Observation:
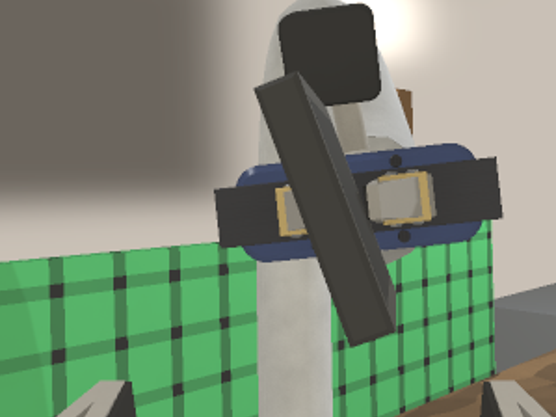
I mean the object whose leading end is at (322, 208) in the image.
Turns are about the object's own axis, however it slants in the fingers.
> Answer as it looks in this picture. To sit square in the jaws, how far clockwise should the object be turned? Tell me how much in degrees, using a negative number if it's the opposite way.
14
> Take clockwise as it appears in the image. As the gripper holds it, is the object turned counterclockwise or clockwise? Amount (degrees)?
Counterclockwise, 14 deg
